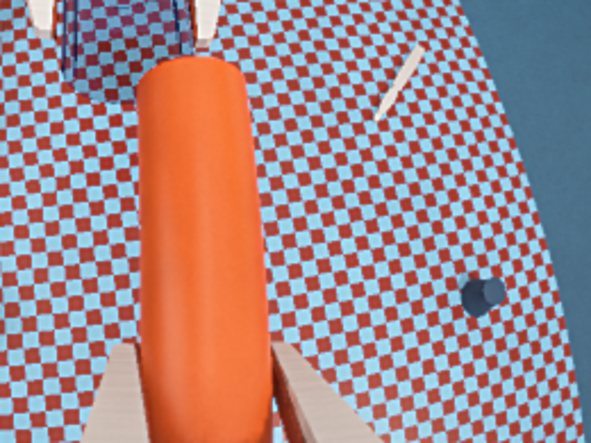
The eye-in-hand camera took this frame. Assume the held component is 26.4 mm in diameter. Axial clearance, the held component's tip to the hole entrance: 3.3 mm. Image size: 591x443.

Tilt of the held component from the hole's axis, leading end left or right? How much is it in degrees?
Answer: 1.0 degrees right
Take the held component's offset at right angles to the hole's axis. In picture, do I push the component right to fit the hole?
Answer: No
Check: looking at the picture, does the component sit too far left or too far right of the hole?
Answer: Too far right
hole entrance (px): (128, 71)
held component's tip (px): (190, 81)
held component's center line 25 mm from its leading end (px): (197, 177)
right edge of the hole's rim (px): (183, 67)
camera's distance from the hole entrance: 15.3 cm
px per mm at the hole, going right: 4.1
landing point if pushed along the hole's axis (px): (189, 70)
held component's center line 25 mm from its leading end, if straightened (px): (199, 176)
